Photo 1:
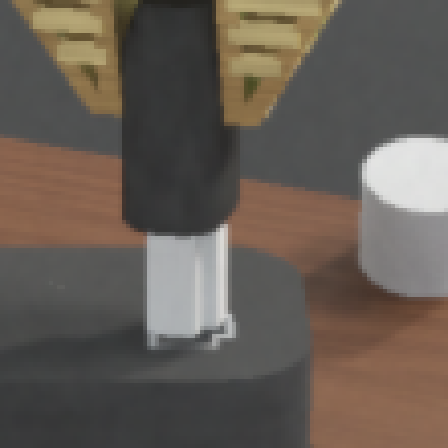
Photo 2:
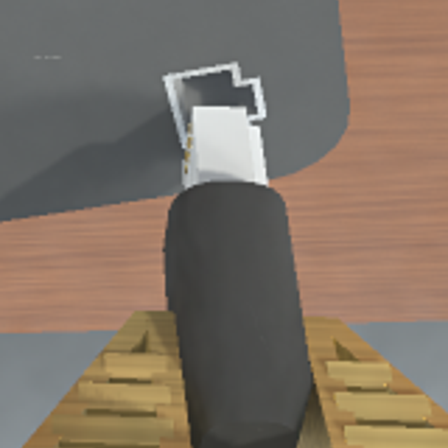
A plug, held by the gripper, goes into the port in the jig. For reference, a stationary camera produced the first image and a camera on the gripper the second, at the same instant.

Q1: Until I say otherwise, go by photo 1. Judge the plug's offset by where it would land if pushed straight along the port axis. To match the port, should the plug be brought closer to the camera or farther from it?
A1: Farther

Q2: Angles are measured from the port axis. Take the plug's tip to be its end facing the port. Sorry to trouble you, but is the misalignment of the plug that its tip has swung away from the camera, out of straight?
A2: No

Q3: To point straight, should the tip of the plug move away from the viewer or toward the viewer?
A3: away

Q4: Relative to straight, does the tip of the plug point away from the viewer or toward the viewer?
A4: toward

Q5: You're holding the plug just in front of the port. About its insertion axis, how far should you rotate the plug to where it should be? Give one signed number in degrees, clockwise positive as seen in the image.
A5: -16°

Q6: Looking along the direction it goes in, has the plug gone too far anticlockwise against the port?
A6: No

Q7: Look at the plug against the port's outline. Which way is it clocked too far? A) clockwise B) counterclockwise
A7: A
